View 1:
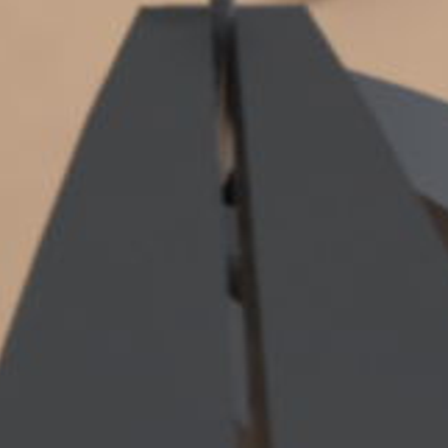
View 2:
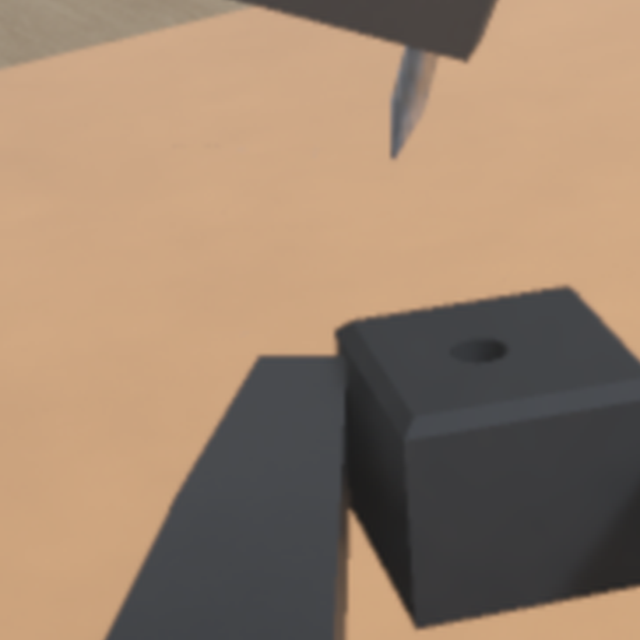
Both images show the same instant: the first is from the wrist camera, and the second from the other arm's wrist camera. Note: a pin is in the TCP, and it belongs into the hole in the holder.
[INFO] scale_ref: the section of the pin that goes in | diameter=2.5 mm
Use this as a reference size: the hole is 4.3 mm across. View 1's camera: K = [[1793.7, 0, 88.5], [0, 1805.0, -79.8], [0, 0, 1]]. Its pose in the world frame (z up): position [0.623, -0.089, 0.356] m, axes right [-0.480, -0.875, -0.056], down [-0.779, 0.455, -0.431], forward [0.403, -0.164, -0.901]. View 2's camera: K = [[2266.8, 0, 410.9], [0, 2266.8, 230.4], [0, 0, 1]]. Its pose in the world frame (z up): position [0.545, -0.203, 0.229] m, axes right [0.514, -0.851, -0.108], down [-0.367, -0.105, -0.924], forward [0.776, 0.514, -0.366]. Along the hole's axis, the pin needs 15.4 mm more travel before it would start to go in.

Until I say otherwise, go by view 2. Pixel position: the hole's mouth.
(479, 350)
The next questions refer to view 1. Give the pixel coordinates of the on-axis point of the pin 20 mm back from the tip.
(221, 46)
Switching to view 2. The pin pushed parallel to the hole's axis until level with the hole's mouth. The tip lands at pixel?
(405, 360)
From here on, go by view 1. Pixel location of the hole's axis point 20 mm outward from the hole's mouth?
(238, 121)
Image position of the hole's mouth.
(231, 189)
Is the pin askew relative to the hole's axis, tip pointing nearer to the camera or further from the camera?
nearer
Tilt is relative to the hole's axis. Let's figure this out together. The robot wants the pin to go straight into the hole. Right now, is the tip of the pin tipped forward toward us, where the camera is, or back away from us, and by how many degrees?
Forward toward us, 21.1 degrees.
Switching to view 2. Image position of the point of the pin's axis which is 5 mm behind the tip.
(411, 90)
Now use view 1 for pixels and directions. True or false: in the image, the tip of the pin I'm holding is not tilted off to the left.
True
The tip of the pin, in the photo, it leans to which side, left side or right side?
right
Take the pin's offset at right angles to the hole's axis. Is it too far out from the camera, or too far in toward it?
Too far in toward the camera, 5.3 mm.
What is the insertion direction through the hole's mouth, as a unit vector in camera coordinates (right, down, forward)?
[0.04, 0.48, 0.88]
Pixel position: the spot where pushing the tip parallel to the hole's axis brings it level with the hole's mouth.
(216, 233)
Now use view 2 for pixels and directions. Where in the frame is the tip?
(393, 159)
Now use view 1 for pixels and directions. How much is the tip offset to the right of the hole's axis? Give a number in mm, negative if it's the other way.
-1.2
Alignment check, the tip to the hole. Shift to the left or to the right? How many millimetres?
right, 1.2 mm
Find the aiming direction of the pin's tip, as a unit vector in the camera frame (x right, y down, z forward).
[0.04, 0.76, 0.65]
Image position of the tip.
(220, 185)
